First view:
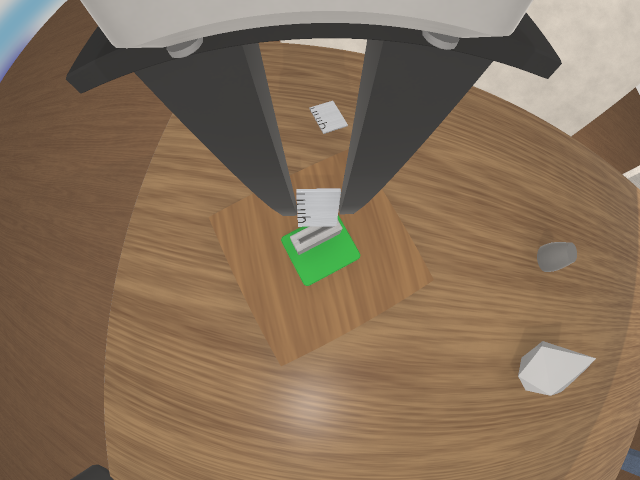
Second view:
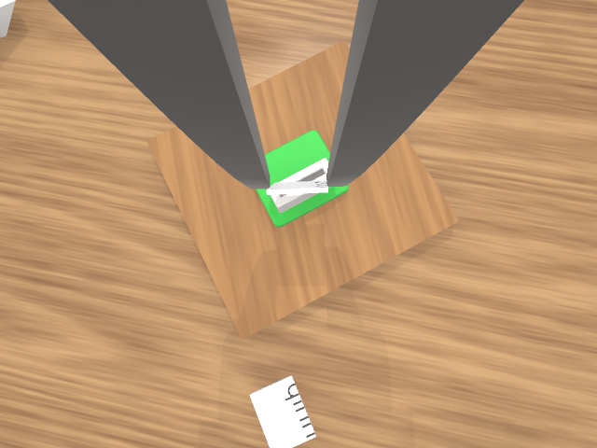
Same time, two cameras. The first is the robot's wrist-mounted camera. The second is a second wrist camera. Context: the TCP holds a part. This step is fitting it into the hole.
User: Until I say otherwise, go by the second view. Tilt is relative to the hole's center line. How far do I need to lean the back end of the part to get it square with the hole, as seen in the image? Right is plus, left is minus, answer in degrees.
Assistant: 3°

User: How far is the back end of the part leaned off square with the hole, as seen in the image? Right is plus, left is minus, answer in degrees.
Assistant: -3°

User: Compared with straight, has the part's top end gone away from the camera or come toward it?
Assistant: Toward

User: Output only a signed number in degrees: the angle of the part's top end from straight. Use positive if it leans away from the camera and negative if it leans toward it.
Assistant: -21

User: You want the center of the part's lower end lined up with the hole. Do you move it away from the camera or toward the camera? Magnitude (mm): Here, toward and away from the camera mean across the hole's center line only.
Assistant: away, 2.9 mm

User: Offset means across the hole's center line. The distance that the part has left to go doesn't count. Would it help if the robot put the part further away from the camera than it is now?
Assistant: Yes

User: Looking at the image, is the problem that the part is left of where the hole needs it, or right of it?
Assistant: It's left of it.

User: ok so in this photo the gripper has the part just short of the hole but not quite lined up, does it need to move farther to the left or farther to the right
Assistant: farther to the right

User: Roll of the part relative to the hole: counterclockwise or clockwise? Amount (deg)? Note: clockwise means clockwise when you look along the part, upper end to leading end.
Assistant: clockwise, 26°

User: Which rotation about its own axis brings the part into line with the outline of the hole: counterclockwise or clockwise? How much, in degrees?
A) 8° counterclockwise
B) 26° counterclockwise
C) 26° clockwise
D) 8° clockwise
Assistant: B
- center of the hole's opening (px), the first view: (316,232)
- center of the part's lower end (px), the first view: (317,225)
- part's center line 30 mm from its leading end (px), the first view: (318,192)
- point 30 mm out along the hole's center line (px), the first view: (317,219)
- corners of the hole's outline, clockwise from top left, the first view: (298,239), (331,222), (334,225), (300,243)
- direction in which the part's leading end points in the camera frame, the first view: [-0.03, 0.55, 0.84]
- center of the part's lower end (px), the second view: (300,183)
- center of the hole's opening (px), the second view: (301,182)
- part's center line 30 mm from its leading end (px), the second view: (297,190)
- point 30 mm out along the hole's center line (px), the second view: (299,161)
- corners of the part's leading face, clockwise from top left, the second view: (275,182), (325,180), (325,184), (275,187)
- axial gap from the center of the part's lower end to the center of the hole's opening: 7.1 mm
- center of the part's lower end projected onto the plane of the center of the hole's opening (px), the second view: (300,187)
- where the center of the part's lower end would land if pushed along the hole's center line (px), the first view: (317,228)

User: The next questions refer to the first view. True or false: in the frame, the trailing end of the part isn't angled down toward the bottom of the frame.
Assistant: True

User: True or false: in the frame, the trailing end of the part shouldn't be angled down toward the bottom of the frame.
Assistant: False
